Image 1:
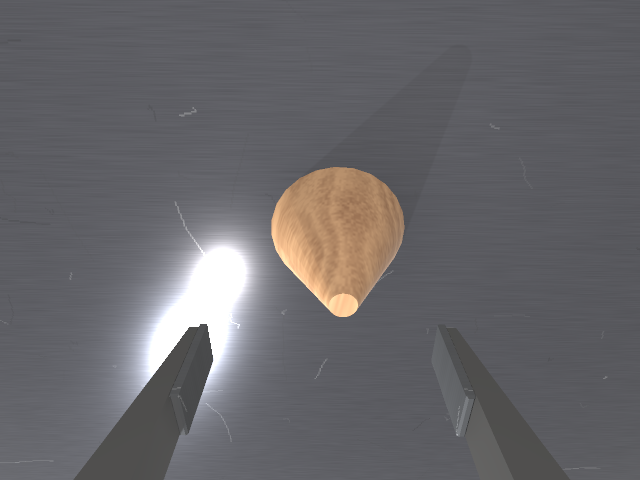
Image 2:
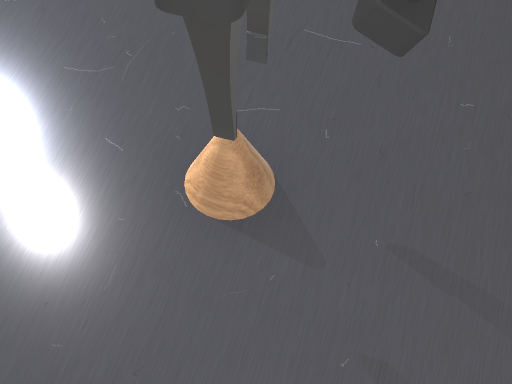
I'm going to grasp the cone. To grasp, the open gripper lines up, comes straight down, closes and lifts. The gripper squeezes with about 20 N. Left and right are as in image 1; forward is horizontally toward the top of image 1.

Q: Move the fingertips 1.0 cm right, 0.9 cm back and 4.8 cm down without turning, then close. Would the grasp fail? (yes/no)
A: no

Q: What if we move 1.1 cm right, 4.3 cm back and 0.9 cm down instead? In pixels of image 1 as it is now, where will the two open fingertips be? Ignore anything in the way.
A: [263, 415] and [440, 416]
